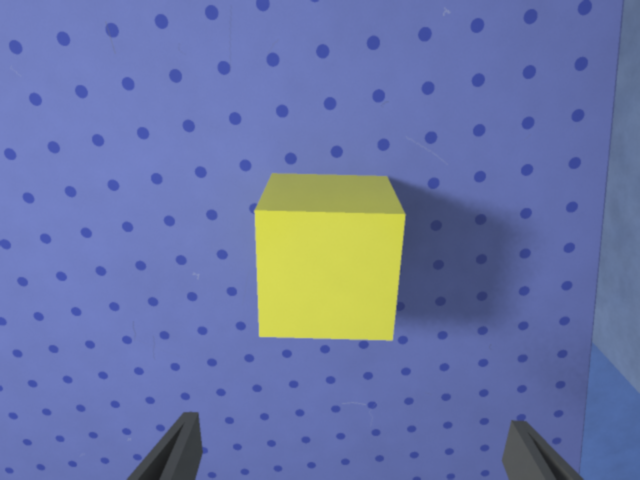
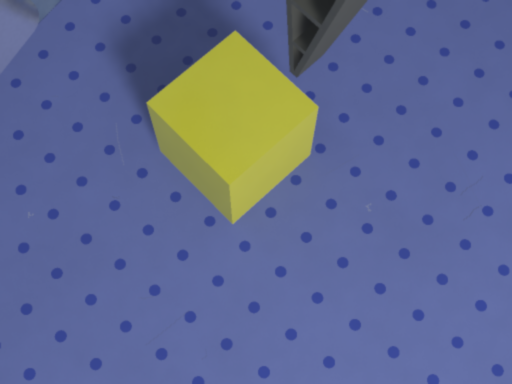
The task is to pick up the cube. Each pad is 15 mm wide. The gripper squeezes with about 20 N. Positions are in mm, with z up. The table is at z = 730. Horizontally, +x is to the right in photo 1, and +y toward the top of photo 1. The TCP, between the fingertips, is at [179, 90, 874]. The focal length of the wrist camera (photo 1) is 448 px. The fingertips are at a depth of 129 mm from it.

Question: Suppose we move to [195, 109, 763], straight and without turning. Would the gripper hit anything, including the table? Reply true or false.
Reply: true

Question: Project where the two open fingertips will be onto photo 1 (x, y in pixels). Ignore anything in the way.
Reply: [286, 232] and [462, 236]

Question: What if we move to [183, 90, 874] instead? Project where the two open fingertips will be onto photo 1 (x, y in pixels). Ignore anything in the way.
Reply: [215, 432] and [520, 441]

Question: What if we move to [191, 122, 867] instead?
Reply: [241, 327] and [561, 335]

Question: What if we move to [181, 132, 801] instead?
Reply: [242, 213] and [460, 218]
